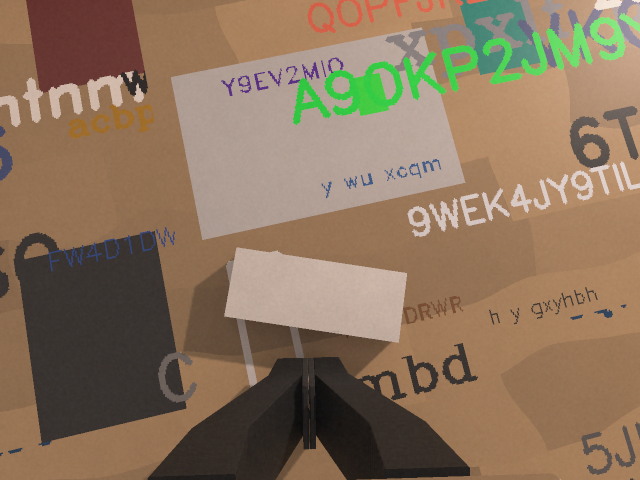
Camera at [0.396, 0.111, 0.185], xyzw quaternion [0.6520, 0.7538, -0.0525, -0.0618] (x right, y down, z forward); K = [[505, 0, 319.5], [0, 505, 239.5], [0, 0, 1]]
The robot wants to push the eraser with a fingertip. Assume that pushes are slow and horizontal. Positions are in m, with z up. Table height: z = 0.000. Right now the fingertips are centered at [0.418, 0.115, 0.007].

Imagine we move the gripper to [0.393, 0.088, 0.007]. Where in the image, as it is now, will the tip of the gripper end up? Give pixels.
[243, 301]

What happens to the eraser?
It slides, and turns clockwise by about 25° (seen from above).

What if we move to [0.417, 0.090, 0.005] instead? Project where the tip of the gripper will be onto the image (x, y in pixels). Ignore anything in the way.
[236, 372]

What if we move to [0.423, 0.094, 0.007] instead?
[245, 393]

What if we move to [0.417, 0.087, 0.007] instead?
[227, 372]

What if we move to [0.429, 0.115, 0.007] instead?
[303, 418]
